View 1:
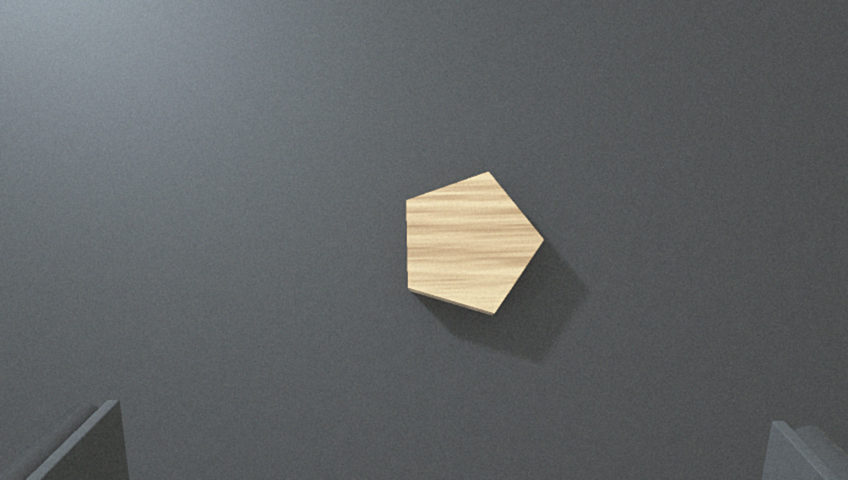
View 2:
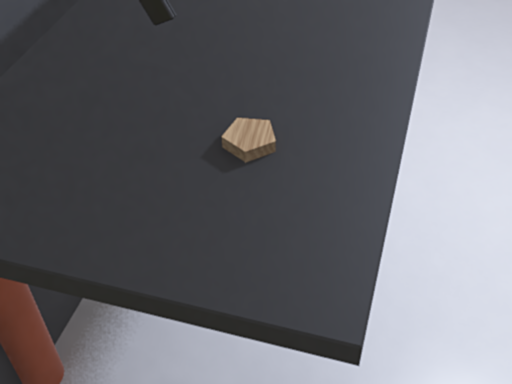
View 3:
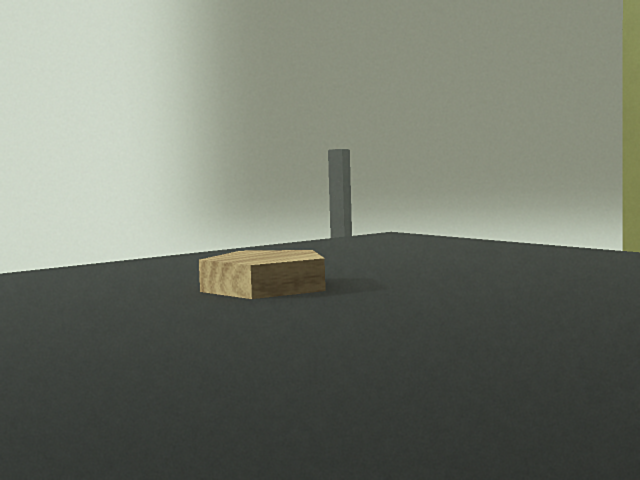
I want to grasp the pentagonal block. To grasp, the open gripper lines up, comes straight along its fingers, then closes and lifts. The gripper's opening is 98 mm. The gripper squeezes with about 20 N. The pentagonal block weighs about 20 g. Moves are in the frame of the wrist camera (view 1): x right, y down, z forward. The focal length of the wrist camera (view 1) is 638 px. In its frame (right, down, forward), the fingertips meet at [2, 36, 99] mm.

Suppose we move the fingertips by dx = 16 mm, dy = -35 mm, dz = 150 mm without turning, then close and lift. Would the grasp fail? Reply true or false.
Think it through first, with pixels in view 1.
Open fingertips: [345, 238] and [596, 244]
Their height above the table: 24 mm
Way in: clear.
Between the pads: nothing. They close 5 mm short of it.
Answer: true
